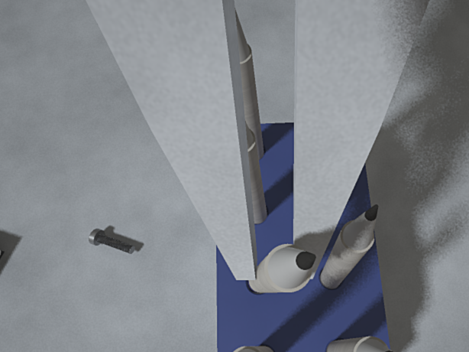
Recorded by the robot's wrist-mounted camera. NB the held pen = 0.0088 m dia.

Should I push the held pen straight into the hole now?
Not yet. Tilt the held pen's top 8° to the left and 8° toward the top of the picture, pivoting on its lower end. Move the held pen 1 mm toward the top of the picture. Then guide it straight in.
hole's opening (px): (259, 281)
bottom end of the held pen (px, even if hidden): (259, 281)
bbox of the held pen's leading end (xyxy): [250, 272, 268, 289]
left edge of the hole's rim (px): (246, 281)
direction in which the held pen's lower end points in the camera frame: [-0.19, 0.15, 0.97]
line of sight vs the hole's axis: 11°
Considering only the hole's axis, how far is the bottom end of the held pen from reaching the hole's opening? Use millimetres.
Hard to tell from nearly end-on: about 3 to 19 mm. A look from the side would help.
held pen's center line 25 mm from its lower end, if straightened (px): (253, 267)
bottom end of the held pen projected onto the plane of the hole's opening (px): (260, 283)
